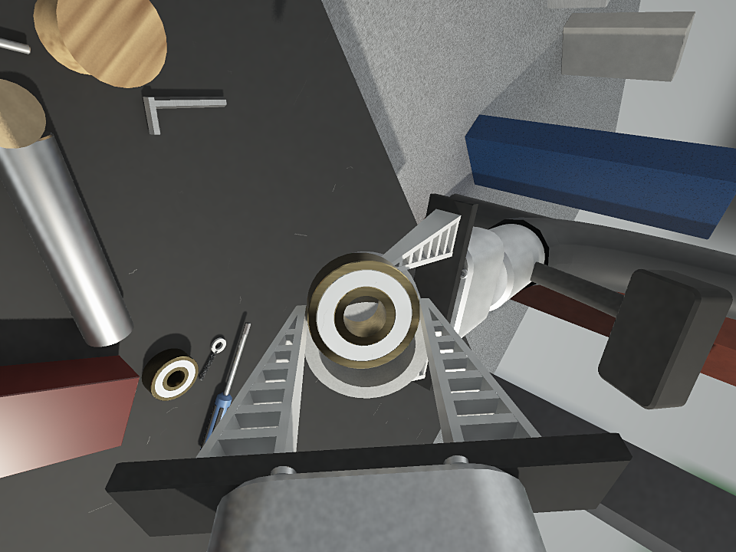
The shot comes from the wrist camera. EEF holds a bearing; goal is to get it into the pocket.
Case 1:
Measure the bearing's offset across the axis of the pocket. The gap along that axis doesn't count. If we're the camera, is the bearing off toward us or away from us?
toward us
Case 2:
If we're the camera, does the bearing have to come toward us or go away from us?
away from us
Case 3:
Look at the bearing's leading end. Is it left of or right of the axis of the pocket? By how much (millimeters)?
2.4 mm left
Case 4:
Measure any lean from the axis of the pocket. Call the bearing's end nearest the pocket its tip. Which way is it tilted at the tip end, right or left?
left
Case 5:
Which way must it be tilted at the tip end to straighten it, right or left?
right
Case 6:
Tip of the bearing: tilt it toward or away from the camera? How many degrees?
Toward, 7°
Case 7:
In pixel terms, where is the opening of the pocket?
(366, 346)
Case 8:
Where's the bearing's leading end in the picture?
(359, 303)
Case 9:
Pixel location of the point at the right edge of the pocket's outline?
(415, 344)
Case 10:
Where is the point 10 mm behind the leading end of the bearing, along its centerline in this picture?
(363, 312)
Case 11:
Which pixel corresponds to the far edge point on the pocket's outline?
(368, 387)
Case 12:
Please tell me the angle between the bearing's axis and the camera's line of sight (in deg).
19
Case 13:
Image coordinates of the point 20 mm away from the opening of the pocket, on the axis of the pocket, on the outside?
(368, 377)
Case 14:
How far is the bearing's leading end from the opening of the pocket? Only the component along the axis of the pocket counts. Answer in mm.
3.5 mm
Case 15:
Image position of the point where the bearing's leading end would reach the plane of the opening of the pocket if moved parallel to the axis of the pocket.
(358, 299)
